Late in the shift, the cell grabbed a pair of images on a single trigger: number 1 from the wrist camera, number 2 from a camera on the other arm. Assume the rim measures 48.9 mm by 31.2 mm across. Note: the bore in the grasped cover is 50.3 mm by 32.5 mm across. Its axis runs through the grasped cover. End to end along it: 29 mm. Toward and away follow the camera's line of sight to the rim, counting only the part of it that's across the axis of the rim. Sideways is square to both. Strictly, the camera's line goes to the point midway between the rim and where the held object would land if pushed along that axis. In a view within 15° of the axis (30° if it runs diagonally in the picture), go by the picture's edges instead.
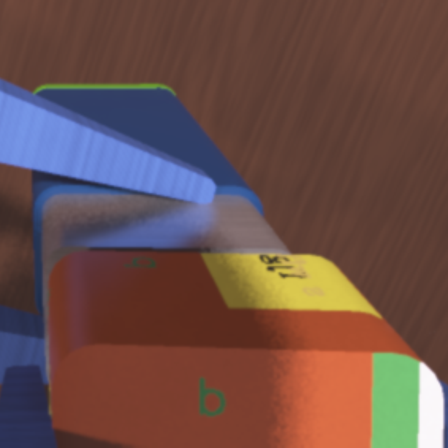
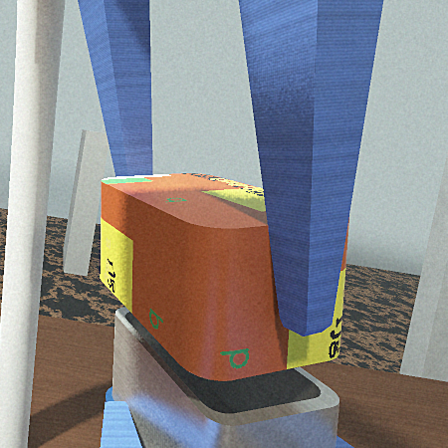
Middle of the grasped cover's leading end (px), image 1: (195, 346)
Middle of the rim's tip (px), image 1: (170, 323)
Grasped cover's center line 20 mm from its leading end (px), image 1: (225, 425)
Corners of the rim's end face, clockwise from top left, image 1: (44, 246), (299, 249), (296, 400), (46, 394)
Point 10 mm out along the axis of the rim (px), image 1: (181, 356)
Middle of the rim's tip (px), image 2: (208, 347)
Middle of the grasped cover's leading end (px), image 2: (198, 306)
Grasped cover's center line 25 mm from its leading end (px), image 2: (202, 208)
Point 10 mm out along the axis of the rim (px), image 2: (210, 307)
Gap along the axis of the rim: 0.0093 m
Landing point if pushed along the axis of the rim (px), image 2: (196, 342)
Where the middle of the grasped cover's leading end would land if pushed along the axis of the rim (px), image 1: (183, 316)
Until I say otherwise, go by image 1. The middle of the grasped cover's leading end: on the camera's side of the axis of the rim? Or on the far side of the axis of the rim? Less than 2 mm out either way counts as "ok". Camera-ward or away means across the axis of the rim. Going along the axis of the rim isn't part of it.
ok
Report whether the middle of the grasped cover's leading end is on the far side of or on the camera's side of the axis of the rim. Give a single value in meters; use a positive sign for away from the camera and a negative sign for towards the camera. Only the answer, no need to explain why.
-0.0006
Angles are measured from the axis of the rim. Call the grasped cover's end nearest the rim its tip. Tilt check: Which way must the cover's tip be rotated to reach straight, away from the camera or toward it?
The tip must be rotated 2° toward the camera.
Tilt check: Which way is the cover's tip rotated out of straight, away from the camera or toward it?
The tip is rotated 2° away from the camera.
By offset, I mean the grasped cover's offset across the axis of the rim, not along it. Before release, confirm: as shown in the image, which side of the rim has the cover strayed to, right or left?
Right
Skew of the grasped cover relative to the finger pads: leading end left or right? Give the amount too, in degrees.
Right, 6 degrees
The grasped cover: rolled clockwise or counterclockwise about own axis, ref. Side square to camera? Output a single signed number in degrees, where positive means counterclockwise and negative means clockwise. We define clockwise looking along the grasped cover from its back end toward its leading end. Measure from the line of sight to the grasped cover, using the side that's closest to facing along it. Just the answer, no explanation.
-20
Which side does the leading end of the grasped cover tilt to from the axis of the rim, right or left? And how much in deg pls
0 degrees
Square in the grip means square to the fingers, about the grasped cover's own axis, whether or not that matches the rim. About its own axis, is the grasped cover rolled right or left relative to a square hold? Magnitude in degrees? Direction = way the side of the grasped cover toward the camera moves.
0 degrees
